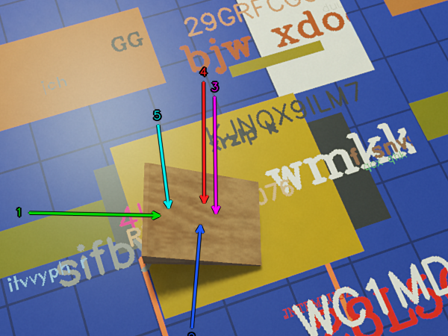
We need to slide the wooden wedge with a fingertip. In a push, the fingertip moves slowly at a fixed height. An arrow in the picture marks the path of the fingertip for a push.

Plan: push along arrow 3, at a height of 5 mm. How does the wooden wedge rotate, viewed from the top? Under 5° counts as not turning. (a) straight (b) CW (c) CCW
b
